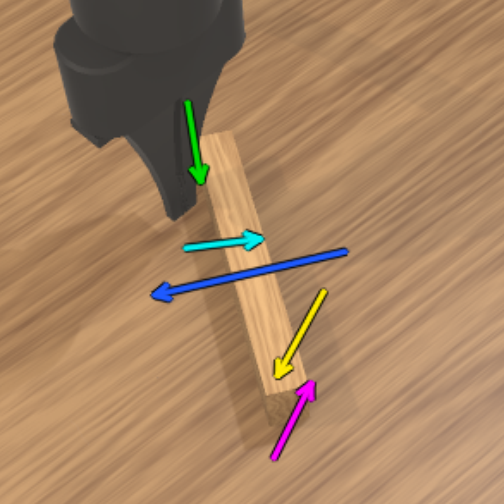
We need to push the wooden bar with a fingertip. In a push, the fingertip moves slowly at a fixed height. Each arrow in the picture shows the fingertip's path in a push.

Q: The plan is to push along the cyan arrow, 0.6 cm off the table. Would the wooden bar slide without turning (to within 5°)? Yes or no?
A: No
